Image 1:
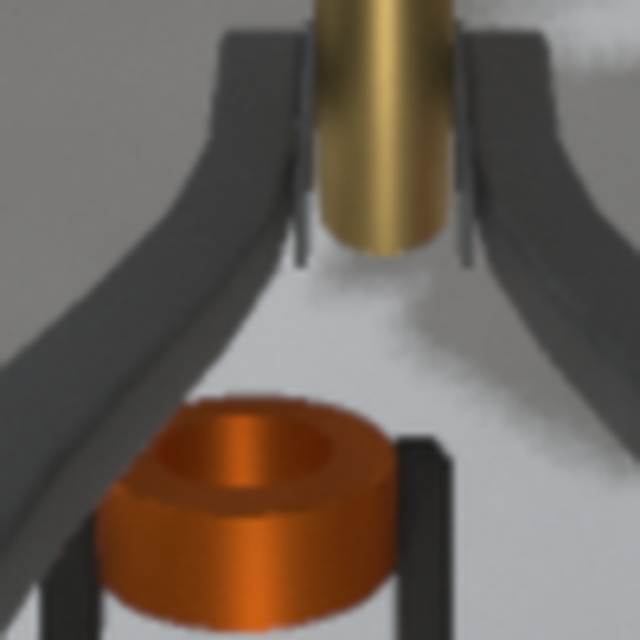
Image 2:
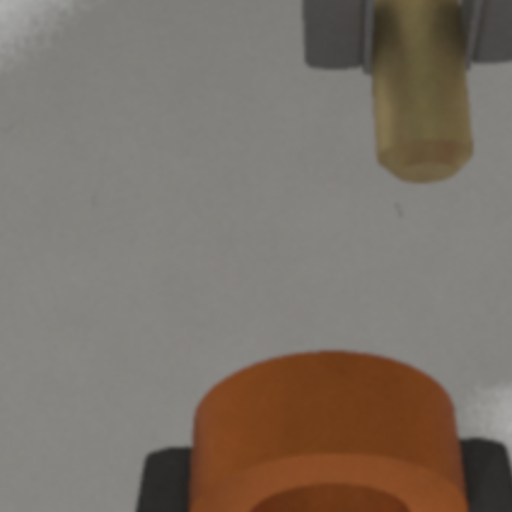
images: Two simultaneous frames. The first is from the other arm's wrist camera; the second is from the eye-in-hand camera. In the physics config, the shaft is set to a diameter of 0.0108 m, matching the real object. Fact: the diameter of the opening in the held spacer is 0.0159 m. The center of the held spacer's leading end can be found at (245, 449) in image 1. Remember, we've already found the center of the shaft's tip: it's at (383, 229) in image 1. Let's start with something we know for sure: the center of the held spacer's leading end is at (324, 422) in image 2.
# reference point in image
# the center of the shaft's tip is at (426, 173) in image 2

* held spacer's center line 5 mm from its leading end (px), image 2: (326, 466)
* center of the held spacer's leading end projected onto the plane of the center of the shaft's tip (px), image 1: (234, 227)
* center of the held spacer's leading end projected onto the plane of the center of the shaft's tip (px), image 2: (314, 178)
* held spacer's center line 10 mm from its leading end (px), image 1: (247, 553)
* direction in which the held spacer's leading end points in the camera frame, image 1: [0.00, -0.98, -0.22]
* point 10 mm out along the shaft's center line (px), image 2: (432, 261)
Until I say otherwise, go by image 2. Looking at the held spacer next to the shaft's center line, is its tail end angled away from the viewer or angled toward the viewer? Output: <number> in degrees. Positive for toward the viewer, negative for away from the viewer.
23.3
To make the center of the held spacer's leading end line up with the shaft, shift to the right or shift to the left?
right
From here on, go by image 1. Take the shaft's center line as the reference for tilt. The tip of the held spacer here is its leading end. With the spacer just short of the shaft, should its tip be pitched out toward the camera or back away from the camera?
Out toward the camera
